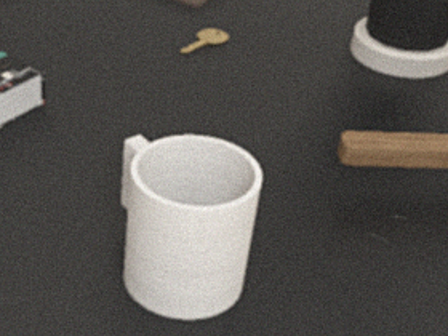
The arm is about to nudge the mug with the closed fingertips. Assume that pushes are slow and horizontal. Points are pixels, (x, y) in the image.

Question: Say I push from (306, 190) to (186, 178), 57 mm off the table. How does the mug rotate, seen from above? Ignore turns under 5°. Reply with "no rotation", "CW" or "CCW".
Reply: CCW

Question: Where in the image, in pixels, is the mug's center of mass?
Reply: (182, 229)

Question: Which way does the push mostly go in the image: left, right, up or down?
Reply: left
